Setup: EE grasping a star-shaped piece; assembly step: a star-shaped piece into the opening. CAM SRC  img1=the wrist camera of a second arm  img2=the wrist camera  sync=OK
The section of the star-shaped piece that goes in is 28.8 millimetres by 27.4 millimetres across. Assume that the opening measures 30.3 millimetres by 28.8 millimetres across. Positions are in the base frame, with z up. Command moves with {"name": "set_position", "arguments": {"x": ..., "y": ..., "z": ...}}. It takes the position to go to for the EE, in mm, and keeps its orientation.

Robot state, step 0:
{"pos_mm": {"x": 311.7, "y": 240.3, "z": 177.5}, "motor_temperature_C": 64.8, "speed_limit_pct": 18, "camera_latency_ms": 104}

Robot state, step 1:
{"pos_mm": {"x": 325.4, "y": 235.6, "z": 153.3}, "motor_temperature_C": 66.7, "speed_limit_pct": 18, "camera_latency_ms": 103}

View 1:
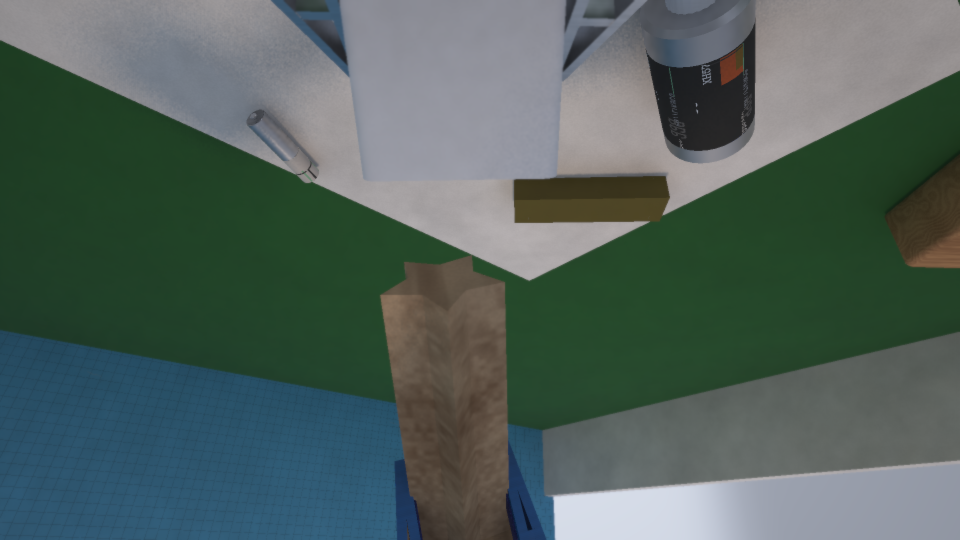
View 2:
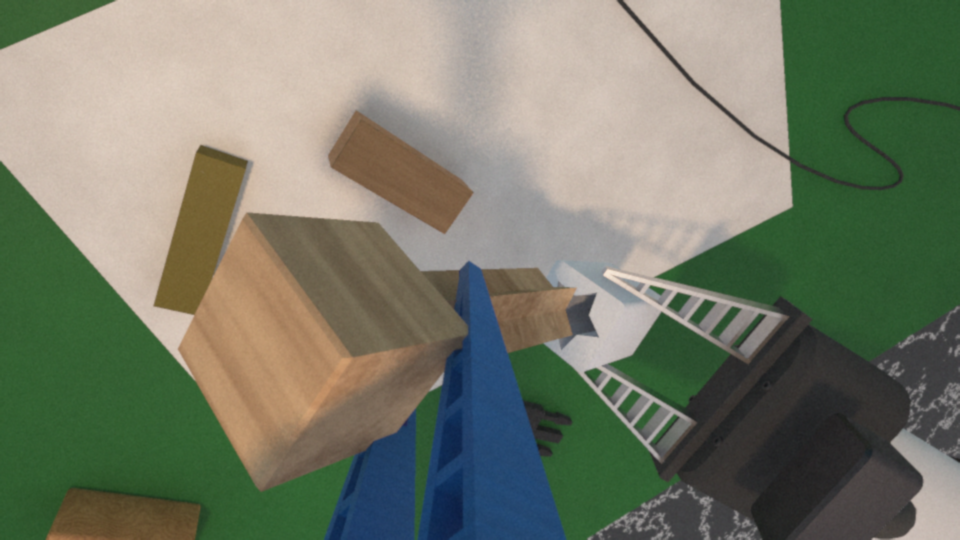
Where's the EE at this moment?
{"x": 325.4, "y": 235.6, "z": 153.3}
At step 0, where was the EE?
{"x": 311.7, "y": 240.3, "z": 177.5}
